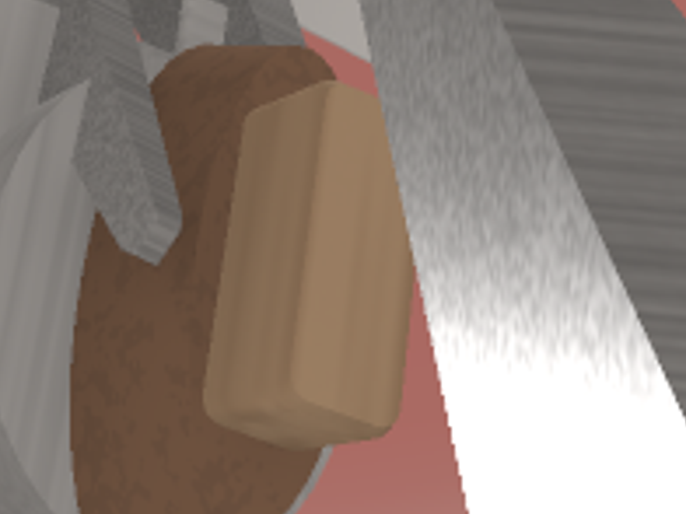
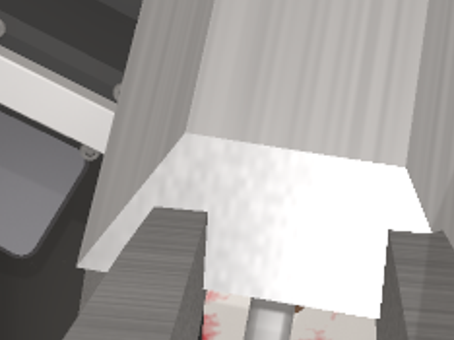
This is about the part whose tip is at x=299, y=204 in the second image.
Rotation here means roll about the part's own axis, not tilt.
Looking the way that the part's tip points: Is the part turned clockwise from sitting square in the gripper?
Yes

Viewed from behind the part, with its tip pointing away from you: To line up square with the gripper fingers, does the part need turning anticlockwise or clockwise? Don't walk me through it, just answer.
Anticlockwise
